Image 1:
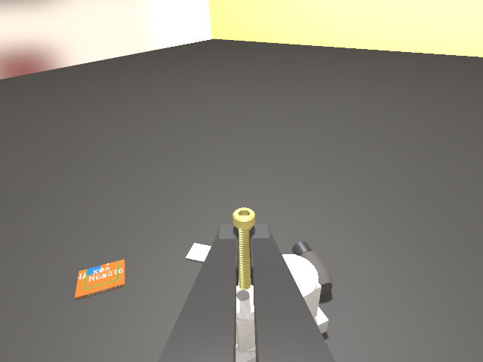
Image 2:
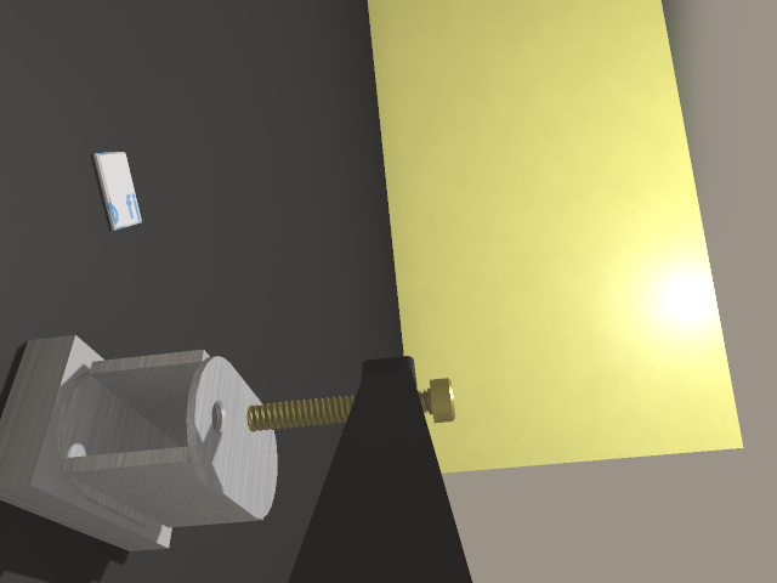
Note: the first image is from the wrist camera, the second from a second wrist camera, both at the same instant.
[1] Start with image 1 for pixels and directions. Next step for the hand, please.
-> Move the grasped part 1.2 mm left. Then slide it straight in.
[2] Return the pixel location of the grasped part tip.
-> [244, 285]
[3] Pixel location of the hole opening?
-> [243, 294]
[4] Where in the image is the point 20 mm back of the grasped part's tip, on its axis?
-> [244, 256]
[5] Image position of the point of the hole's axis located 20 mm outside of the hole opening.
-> [241, 267]
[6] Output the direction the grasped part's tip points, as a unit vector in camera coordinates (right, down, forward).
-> [0.02, 0.86, 0.52]
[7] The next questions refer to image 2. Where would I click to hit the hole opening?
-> [218, 417]
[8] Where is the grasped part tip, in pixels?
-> [250, 418]
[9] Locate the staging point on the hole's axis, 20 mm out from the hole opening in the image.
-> [307, 408]
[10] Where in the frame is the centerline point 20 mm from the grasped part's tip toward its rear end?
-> [340, 409]
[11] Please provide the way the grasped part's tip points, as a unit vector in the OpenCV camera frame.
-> [-0.99, 0.11, 0.06]
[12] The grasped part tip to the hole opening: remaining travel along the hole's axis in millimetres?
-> 7.0 mm
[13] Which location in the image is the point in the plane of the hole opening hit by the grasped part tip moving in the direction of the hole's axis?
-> [220, 421]
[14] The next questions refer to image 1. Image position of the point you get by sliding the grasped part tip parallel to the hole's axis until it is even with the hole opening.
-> [245, 294]
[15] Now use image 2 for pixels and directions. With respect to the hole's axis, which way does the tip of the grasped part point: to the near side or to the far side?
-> near side
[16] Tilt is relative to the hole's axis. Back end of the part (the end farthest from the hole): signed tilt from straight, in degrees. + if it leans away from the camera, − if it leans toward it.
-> 2°
